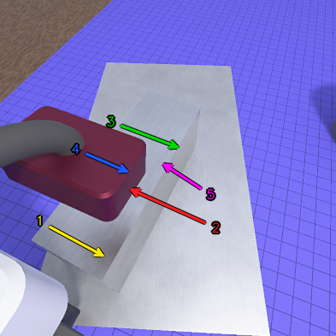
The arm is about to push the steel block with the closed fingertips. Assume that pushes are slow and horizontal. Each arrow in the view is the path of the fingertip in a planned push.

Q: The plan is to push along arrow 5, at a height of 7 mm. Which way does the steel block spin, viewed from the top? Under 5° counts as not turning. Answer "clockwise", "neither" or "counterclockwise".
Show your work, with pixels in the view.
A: The push goes from (200, 188) to (164, 164).
In the view, it goes mostly left.
The center of mass is at (135, 181). Projected to the push's height, it's at (138, 194).
The push's line passes above the center of mass.
Pushing left, above the center of mass, turns it counterclockwise.
Answer: counterclockwise
